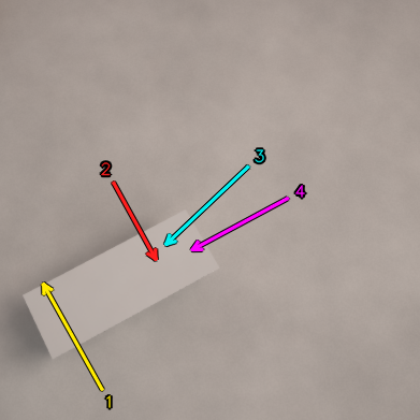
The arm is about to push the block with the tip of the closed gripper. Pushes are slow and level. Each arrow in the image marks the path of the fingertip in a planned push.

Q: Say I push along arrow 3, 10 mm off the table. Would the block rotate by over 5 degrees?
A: No.
